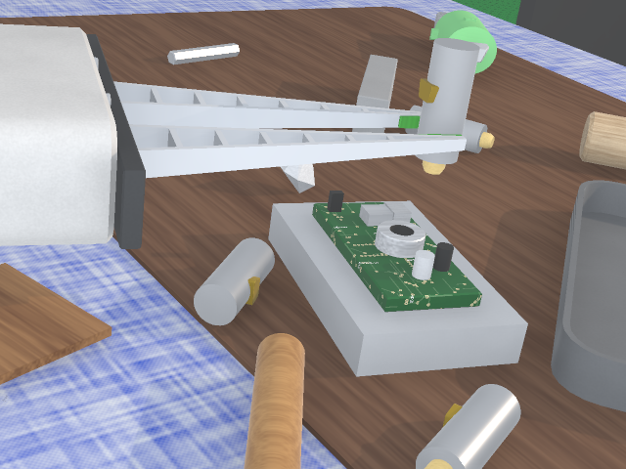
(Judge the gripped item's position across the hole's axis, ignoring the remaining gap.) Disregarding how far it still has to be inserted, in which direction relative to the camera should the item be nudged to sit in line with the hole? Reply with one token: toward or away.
toward
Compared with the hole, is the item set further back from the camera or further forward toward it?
Further back
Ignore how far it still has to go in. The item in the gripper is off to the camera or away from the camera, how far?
Away from the camera, 4.4 mm.
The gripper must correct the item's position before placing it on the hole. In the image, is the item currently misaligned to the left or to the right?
To the right
